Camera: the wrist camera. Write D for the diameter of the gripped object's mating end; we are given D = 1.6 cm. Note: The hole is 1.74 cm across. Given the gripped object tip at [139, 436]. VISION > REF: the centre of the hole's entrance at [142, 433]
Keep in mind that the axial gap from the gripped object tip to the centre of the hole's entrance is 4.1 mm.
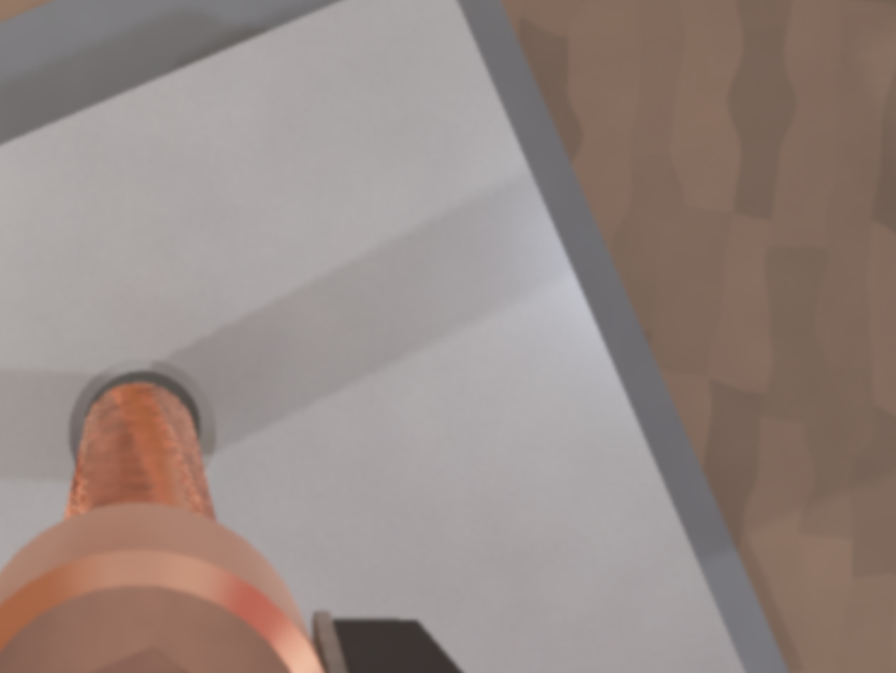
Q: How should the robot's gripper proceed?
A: It's lined up and straight, so guide it straight in.
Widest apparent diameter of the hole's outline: 120 px
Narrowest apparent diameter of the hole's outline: 119 px
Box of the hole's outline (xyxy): [82, 372, 202, 493]
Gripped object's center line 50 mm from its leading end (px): [139, 543]
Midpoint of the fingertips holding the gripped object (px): [138, 654]
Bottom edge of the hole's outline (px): [142, 493]
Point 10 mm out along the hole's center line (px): [142, 448]
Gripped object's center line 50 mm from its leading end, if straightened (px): [139, 543]
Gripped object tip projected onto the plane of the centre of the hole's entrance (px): [139, 430]
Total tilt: 0 deg
